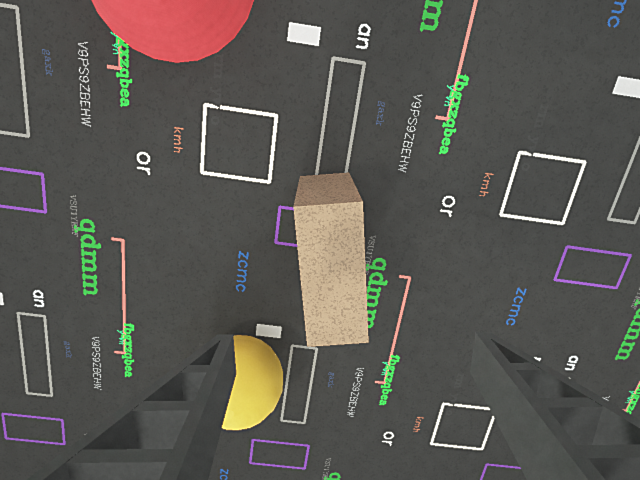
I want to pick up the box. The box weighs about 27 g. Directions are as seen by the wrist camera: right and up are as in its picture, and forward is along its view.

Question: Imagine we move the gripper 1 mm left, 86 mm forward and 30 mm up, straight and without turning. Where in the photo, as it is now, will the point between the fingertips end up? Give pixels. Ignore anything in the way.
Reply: (337, 241)

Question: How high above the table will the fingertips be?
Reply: 30 mm

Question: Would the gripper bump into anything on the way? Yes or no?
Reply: No

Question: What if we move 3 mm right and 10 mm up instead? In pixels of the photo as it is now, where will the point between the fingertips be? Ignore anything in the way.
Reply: (365, 317)

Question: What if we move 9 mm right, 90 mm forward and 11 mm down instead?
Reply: (357, 323)

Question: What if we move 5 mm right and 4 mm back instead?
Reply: (376, 358)

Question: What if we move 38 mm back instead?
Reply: (372, 414)
